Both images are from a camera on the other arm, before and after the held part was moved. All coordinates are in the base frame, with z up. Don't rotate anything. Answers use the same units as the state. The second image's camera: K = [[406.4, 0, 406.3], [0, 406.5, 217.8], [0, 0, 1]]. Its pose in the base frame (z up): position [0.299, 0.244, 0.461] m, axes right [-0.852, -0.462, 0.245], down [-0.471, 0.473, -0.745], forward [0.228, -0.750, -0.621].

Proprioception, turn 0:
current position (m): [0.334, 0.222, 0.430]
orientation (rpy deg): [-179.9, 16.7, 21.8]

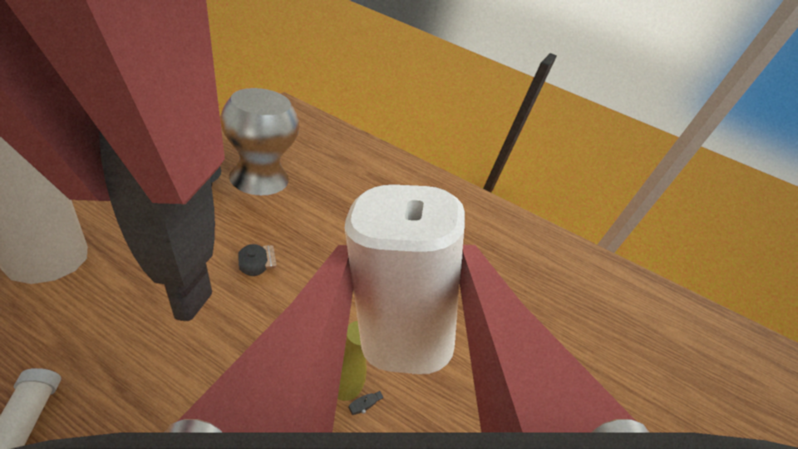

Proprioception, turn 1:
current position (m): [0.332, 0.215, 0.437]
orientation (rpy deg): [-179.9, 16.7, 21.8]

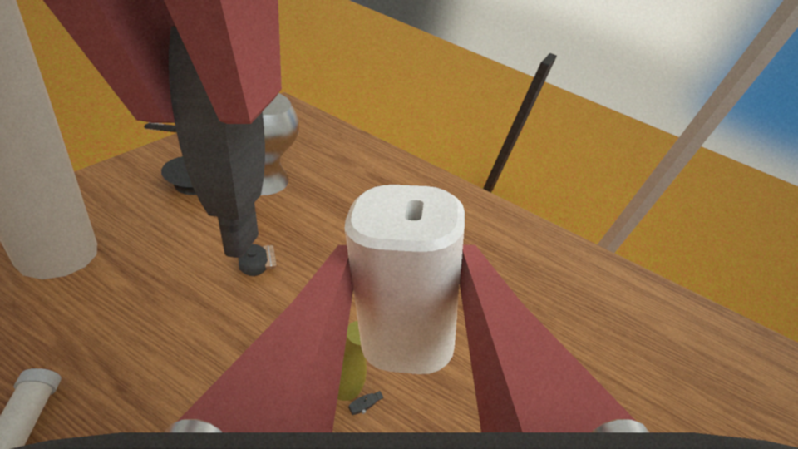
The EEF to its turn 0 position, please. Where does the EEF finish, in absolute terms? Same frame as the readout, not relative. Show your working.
Now at [0.332, 0.215, 0.437]
Move by [0.002, 0.007, -0.007]
x: 0.332 + 0.002 = 0.334
y: 0.215 + 0.007 = 0.222
z: 0.437 - 0.007 = 0.430
Answer: [0.334, 0.222, 0.430]

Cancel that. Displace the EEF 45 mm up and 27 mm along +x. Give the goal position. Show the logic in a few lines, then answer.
Now at [0.332, 0.215, 0.437]
Move by [0.027, 0.000, 0.045]
x: 0.332 + 0.027 = 0.359
y: 0.215 + 0.000 = 0.215
z: 0.437 + 0.045 = 0.482
Answer: [0.359, 0.215, 0.482]

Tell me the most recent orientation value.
[-179.9, 16.7, 21.8]
